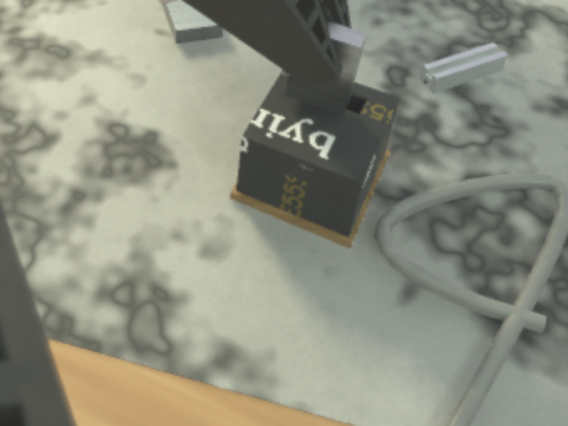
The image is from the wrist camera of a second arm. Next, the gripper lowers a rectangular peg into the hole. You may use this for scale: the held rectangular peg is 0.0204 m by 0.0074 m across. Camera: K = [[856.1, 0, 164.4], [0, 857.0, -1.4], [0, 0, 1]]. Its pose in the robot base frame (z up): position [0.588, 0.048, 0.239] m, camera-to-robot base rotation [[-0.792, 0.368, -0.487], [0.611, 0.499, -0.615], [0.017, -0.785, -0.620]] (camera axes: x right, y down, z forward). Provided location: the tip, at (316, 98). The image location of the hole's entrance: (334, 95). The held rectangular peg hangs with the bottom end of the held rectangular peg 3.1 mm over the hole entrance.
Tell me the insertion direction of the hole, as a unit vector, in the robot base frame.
[0.00, 0.00, -1.00]
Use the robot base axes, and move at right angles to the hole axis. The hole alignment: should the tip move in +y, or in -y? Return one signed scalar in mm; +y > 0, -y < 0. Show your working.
Move right ≈ 5.6 mm, along [-0.60, 0.80, 0.00]
Move away from the camera ≈ 6.6 mm, along [-0.80, -0.60, 0.00]
y: 5.6 × 0.8 + 6.6 × -0.6 = 0.5 mm
Answer: +0.5
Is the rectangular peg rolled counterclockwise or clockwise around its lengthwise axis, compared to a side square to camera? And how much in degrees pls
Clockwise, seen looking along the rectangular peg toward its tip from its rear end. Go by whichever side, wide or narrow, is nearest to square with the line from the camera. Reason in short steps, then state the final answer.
Across its tip, its midline runs from (288, 88) to (346, 109)
Square to the camera, that would run from (287, 91) to (347, 106)
So it's rolled about 8° clockwise
Answer: Clockwise, 8°
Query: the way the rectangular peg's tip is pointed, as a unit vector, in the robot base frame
[0.01, -0.03, -1.00]
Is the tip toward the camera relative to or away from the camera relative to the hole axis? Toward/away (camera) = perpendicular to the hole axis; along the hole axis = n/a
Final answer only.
Toward
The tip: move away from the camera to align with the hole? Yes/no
Yes
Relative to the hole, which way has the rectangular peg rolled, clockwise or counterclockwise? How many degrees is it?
Counterclockwise, 2°
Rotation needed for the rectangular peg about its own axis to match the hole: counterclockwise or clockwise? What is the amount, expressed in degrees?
Clockwise, 2°
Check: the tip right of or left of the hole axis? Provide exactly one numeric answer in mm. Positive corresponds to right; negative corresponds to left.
-5.6
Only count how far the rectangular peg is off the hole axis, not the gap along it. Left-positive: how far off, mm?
5.6 mm
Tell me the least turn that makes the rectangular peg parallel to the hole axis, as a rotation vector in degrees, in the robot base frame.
[2, 1, 0]
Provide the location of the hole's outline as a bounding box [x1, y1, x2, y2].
[302, 78, 366, 112]
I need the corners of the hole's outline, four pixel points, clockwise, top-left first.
(309, 78), (366, 98), (360, 112), (302, 92)
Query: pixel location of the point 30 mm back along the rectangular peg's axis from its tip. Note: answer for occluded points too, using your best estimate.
(332, 32)
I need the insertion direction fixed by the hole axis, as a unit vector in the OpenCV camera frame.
[-0.02, 0.78, 0.62]
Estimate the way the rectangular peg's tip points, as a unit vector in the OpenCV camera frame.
[-0.05, 0.77, 0.63]
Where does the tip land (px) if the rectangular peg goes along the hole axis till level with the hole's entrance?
(315, 105)
